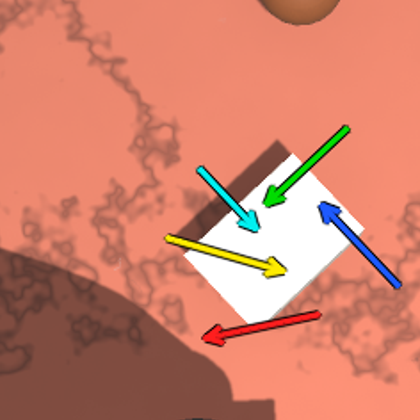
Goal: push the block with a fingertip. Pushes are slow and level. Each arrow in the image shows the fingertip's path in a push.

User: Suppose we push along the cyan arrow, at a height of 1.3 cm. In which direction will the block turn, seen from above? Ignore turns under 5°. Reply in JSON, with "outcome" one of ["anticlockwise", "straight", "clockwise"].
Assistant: {"outcome": "straight"}
